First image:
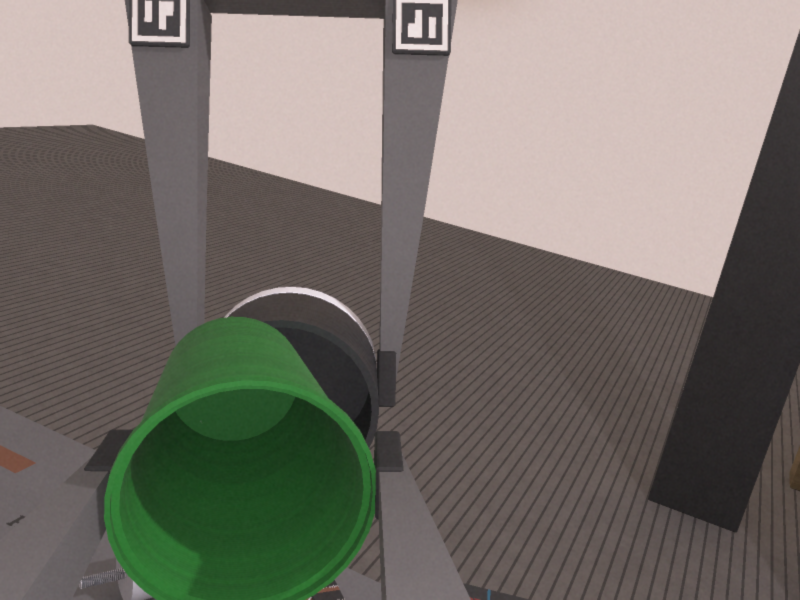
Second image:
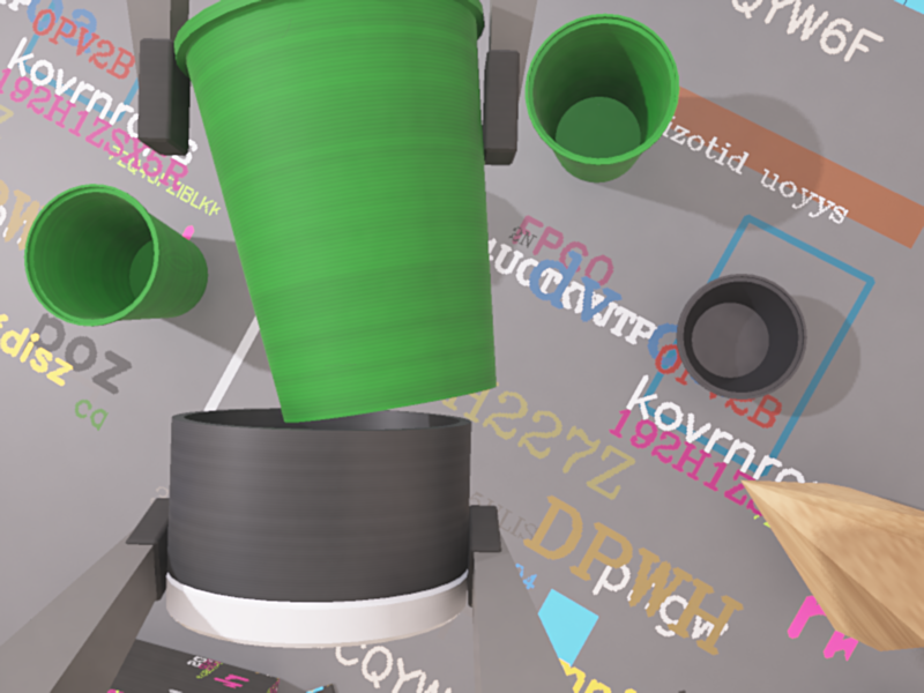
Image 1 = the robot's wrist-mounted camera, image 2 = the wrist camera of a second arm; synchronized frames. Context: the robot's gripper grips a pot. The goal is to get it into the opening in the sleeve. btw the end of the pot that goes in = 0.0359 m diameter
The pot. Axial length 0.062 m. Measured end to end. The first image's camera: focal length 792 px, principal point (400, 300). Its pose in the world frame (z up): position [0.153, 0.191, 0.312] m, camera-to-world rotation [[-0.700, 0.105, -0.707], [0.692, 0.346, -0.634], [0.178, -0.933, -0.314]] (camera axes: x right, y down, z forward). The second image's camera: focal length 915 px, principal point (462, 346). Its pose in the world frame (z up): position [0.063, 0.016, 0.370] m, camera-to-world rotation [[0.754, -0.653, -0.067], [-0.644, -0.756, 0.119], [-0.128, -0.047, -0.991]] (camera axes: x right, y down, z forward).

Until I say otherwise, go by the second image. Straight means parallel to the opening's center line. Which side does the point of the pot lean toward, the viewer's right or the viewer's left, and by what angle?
The viewer's right, 11°
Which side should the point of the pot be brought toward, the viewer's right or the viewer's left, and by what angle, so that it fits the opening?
The viewer's left, 11°
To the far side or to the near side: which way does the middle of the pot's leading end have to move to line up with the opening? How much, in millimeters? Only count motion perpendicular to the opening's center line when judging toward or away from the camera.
far side, 11.4 mm
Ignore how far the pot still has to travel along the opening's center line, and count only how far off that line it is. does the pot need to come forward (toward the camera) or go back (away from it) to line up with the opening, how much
back, 11.4 mm
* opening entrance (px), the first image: (283, 411)
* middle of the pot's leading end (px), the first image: (233, 381)
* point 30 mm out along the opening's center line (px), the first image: (271, 464)
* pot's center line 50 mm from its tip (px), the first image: (243, 473)
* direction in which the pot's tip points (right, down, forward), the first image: [-0.23, -0.29, 0.93]
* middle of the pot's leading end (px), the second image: (391, 403)
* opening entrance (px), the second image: (325, 417)
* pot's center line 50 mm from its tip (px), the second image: (344, 110)
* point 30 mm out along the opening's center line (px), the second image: (329, 250)
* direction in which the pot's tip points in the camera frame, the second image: [0.16, 0.99, 0.00]
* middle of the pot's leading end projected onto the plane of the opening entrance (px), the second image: (391, 423)
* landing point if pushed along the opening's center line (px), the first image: (235, 376)
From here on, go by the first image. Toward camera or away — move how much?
6.3 mm away from the camera.
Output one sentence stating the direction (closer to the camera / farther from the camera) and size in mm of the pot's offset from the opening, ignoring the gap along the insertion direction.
The pot is 6.3 mm closer to the camera.
